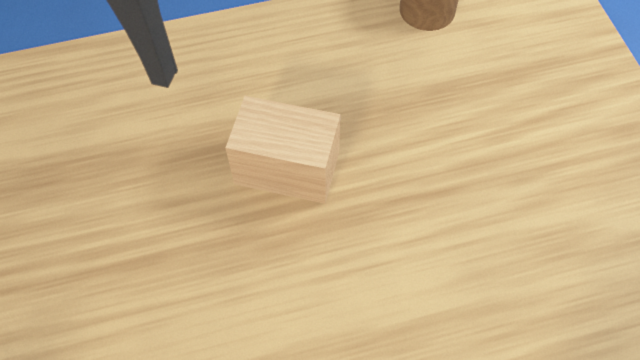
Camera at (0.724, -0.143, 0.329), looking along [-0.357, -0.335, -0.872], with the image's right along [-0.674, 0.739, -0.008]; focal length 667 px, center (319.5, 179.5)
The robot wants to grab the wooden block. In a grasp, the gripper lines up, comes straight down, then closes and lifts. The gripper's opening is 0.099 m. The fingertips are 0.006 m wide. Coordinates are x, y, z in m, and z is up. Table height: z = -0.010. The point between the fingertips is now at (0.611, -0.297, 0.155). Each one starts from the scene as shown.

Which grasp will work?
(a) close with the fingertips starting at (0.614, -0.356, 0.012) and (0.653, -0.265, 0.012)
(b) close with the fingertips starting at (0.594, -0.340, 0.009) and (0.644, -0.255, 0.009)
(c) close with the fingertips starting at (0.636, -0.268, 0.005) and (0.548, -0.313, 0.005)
(c)

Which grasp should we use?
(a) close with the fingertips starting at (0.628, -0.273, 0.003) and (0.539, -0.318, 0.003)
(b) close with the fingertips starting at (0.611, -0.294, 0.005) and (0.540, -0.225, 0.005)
(a)

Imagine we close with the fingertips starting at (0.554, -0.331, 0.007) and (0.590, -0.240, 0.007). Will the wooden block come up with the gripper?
No

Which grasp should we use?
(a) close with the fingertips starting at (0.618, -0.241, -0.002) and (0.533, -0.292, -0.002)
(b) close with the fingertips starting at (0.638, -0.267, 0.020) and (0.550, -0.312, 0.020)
(b)

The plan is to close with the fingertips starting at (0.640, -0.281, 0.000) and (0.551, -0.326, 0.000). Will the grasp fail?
No.

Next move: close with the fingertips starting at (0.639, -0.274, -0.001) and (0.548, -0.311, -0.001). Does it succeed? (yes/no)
yes
